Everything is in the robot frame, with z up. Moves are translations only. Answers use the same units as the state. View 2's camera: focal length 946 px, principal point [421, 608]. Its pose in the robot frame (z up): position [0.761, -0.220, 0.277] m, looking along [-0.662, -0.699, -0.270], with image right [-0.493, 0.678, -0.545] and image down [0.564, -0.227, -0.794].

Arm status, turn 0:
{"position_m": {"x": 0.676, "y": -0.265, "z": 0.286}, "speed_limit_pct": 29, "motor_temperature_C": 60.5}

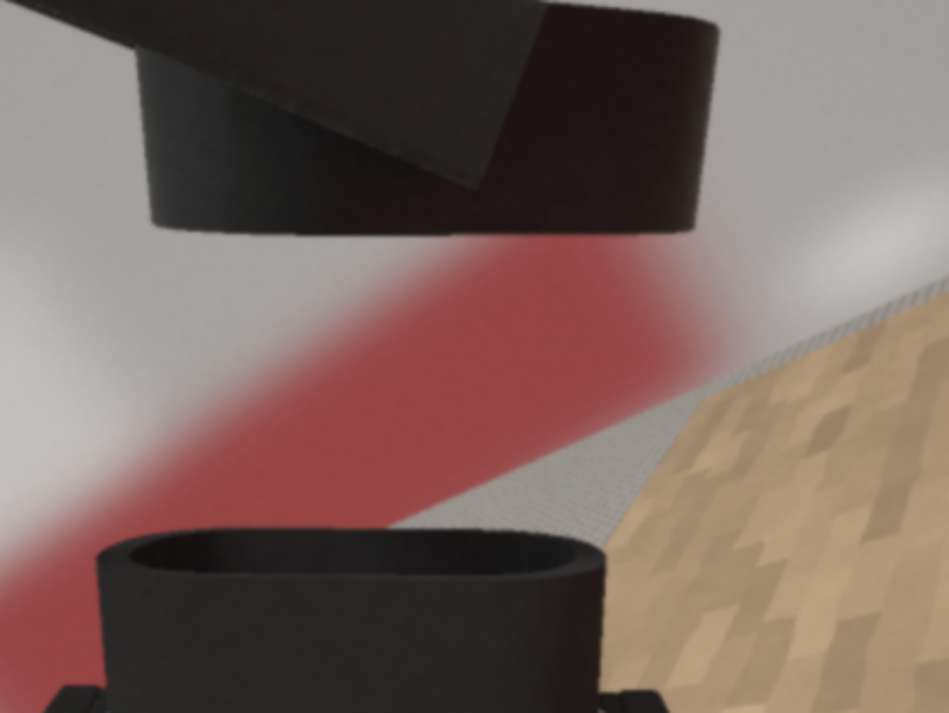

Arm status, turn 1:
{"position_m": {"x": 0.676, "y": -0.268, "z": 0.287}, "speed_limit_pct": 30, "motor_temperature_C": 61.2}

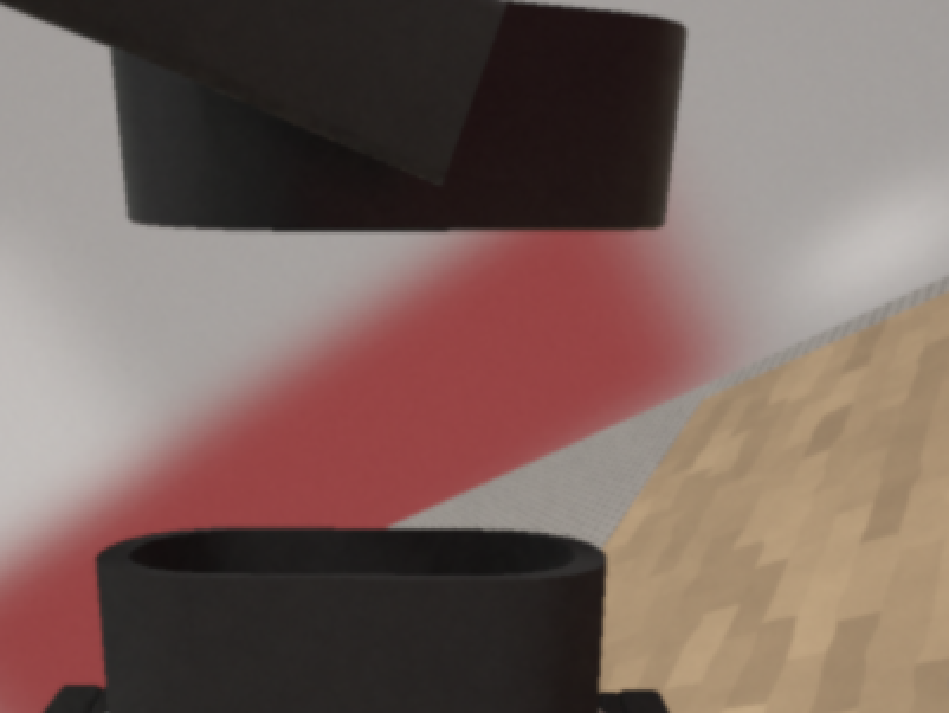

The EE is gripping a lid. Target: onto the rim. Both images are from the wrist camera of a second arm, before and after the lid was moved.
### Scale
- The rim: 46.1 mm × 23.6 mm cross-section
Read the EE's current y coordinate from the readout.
-0.268 m

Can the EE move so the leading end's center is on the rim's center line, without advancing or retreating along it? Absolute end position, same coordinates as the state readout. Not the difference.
{"x": 0.688, "y": -0.264, "z": 0.290}
